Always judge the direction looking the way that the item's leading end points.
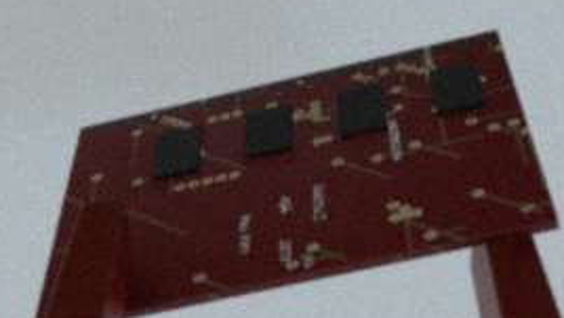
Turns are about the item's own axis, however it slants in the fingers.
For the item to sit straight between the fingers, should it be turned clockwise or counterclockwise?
clockwise
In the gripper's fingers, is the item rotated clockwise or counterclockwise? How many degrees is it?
counterclockwise, 14°
